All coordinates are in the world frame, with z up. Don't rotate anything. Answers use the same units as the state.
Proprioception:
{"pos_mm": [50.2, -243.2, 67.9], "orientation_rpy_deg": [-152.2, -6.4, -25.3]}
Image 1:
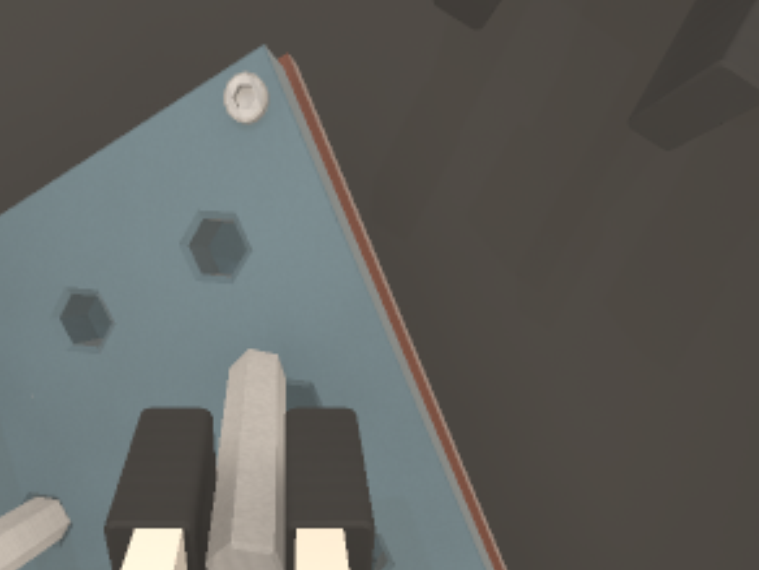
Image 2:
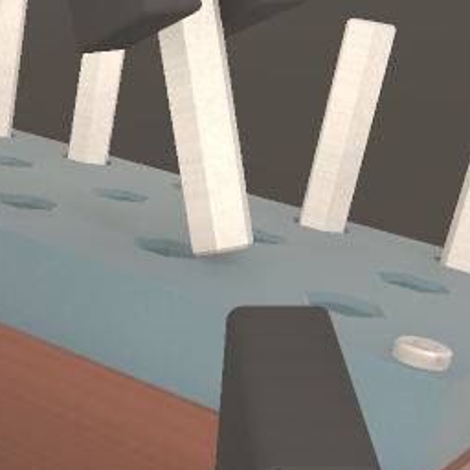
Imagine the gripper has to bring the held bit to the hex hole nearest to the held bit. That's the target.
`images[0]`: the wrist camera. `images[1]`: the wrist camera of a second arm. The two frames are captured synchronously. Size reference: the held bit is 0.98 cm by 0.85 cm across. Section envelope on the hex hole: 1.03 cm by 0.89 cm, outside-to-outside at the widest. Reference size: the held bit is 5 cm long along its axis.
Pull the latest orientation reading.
[-152.2, -6.4, -25.3]

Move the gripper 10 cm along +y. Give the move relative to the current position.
[0.0, 100.0, 0.0]
